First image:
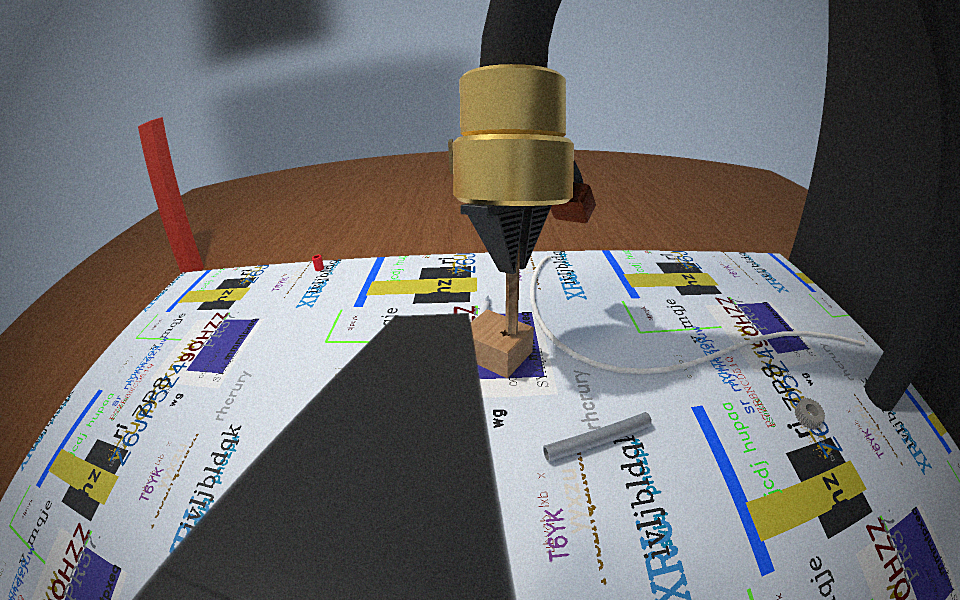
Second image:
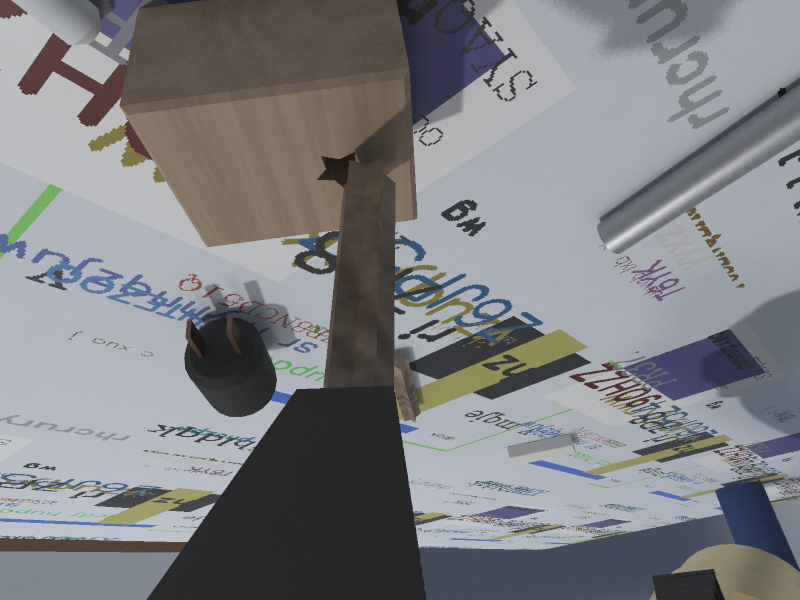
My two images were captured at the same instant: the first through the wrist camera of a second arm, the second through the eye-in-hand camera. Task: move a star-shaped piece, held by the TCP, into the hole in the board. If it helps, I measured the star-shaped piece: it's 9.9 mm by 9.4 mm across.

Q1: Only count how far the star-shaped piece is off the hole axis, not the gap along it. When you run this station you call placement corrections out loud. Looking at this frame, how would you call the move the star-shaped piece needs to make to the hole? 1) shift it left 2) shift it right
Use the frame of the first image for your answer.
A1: 1
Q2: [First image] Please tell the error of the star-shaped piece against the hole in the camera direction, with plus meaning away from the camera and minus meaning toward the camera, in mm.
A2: -2 mm
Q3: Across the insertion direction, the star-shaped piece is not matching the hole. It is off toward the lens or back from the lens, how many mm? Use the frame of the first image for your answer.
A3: Toward the lens, 2 mm.
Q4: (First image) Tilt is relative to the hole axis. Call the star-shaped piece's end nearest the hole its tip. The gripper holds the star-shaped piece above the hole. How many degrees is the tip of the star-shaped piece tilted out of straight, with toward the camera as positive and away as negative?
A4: +12°
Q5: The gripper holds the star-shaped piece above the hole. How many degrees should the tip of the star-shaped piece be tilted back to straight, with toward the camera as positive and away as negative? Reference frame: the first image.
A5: -12°
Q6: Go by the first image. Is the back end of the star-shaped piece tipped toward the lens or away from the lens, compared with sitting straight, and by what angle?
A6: Away from the lens, 12°
